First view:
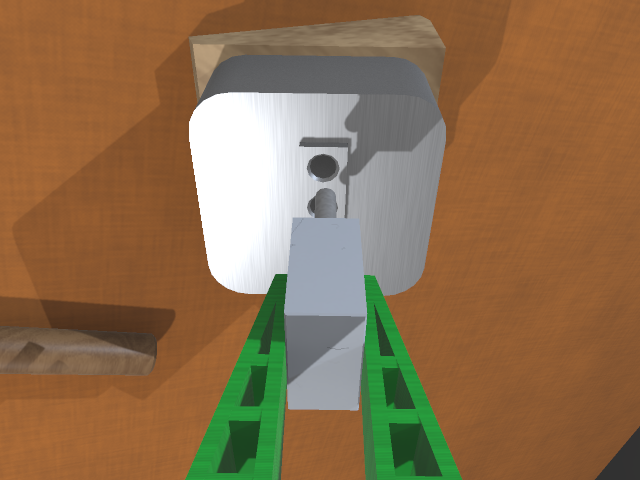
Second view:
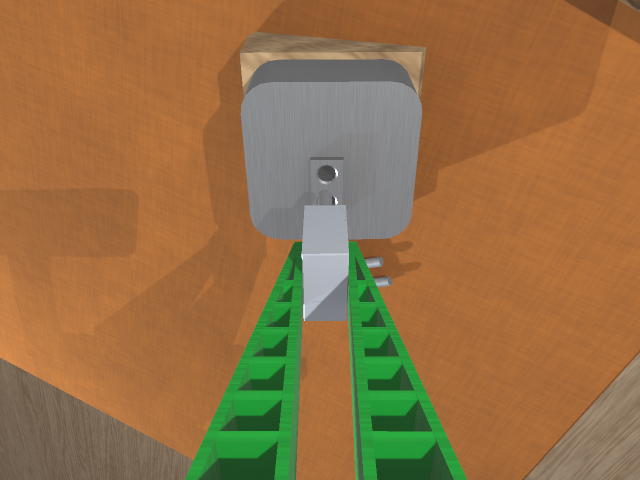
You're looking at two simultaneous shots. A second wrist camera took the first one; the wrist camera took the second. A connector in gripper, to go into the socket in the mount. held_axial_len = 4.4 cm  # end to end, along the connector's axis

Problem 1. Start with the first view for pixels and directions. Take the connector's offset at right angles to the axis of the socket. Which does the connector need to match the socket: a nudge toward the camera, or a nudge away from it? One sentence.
It needs a nudge away from the camera.

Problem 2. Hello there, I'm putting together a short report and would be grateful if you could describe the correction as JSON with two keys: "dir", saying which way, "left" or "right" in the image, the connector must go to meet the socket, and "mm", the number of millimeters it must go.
{"dir": "left", "mm": 0.7}
